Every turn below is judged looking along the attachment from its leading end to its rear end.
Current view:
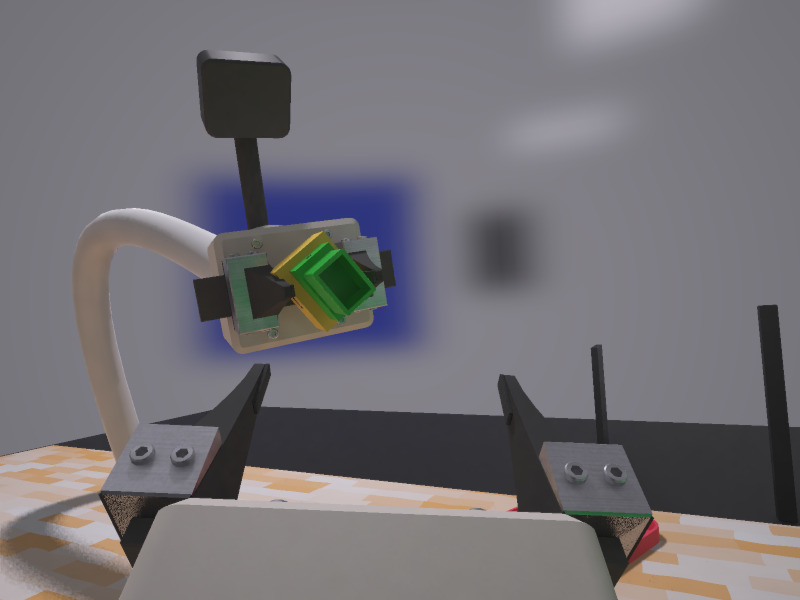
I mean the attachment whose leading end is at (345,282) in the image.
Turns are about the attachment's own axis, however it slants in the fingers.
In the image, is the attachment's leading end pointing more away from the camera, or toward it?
Toward

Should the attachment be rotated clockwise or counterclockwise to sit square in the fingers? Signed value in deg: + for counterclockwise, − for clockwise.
-32

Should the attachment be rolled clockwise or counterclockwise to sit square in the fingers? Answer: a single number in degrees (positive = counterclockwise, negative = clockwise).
-32
